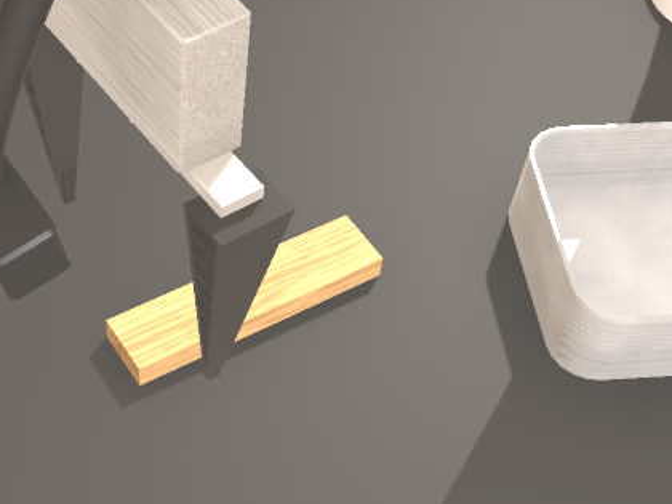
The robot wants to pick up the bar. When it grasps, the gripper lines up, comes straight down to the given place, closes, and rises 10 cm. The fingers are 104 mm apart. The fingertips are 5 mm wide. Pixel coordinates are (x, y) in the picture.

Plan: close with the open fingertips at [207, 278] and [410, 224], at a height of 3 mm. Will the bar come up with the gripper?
No.
